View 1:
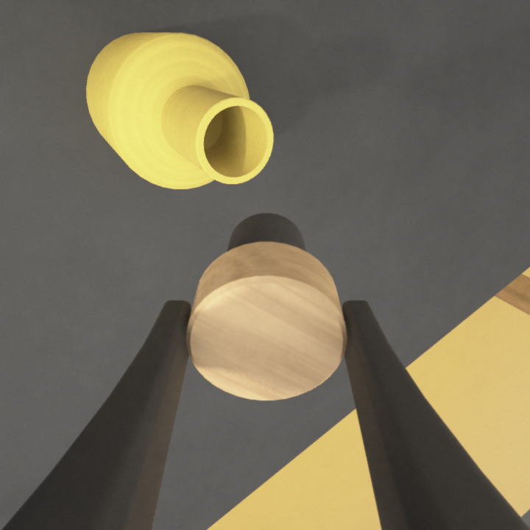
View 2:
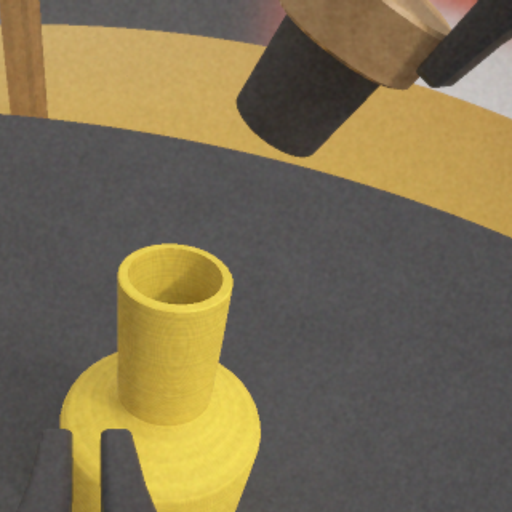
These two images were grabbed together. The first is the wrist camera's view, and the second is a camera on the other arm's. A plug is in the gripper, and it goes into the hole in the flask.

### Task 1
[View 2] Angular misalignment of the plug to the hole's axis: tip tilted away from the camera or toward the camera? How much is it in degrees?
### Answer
16° away

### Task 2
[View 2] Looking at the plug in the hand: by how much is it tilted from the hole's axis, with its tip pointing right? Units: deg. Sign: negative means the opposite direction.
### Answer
-23

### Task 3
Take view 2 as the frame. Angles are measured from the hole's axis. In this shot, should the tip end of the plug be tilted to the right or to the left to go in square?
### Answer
It should be tilted to the right.

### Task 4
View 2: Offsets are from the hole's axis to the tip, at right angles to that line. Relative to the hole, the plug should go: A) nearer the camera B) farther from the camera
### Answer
A

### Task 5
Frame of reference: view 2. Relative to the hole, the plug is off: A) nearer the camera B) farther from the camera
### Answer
B

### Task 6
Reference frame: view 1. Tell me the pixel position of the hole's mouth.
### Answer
[236, 142]

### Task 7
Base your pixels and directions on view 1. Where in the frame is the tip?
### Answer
[266, 247]

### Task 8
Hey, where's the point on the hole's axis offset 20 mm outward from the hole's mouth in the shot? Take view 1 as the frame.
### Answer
[261, 155]

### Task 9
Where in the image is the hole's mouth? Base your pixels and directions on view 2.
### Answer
[175, 274]

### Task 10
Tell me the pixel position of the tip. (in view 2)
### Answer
[277, 121]

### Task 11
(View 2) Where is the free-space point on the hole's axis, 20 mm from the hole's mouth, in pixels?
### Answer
[180, 208]

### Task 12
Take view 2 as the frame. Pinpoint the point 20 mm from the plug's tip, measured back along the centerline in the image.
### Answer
[323, 62]

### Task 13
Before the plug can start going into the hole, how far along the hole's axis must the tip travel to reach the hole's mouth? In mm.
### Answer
41.6 mm

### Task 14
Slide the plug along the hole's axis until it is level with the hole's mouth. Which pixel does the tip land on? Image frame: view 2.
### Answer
[254, 262]

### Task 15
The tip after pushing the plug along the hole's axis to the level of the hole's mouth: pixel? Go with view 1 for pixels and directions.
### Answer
[215, 204]
